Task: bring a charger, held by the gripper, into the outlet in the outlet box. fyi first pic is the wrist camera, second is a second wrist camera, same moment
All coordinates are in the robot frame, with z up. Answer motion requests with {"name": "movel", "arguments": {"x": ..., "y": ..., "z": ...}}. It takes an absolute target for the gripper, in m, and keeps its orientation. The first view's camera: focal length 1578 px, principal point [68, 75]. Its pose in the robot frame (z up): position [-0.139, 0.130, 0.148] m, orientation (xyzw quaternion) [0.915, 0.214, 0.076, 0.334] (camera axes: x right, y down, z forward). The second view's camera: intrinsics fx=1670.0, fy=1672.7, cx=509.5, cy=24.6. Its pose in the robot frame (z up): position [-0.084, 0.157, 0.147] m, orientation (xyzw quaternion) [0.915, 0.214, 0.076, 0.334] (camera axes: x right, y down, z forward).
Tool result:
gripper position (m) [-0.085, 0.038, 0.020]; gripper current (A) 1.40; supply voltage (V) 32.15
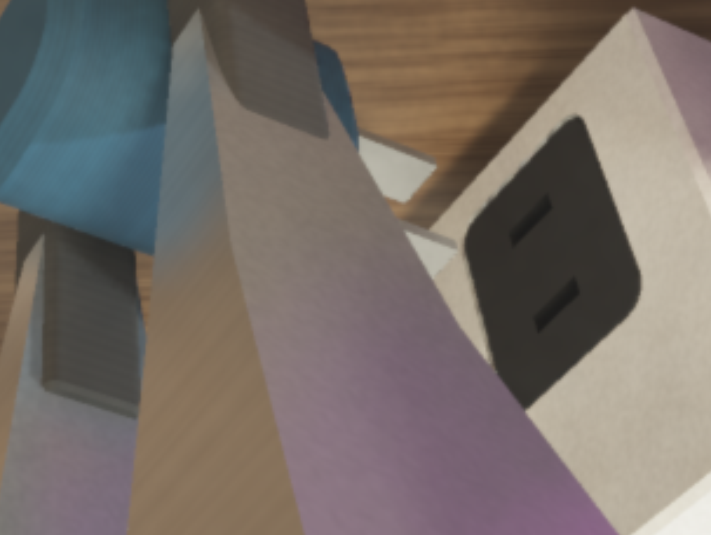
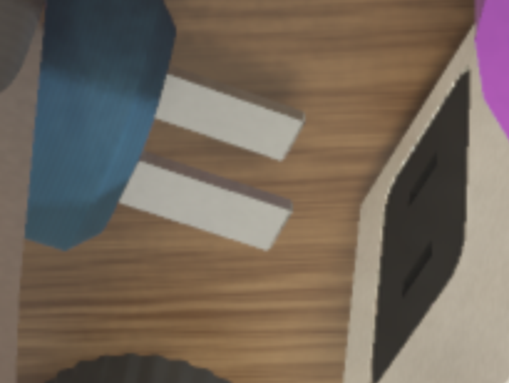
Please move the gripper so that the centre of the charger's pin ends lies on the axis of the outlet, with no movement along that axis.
{"name": "movel", "arguments": {"x": -0.085, "y": 0.038, "z": 0.020}}
